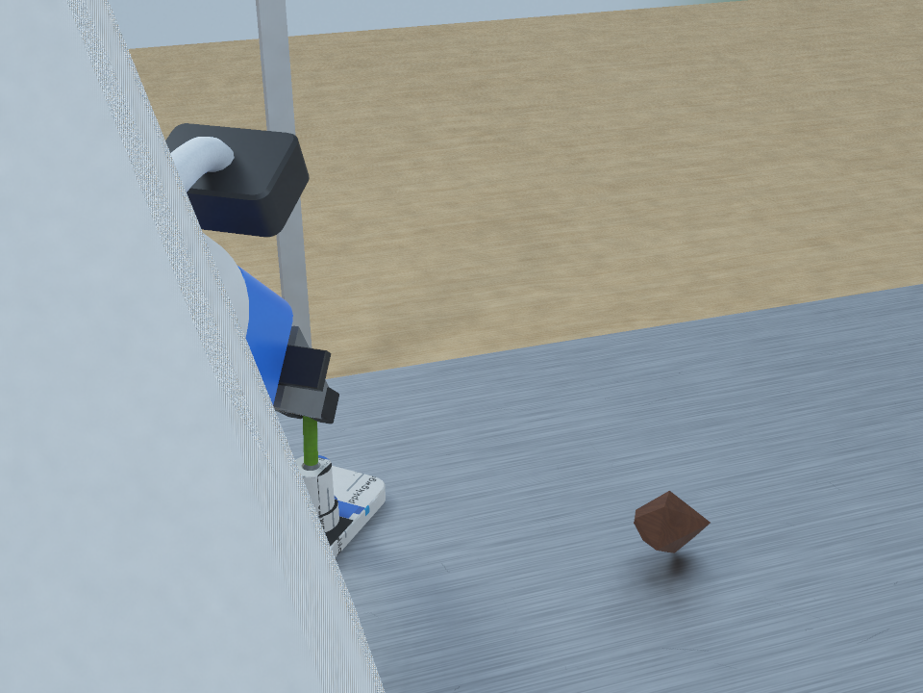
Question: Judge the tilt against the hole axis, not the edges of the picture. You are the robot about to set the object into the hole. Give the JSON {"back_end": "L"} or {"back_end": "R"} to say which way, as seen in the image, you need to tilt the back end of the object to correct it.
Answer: {"back_end": "L"}

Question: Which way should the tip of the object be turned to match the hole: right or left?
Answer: Right
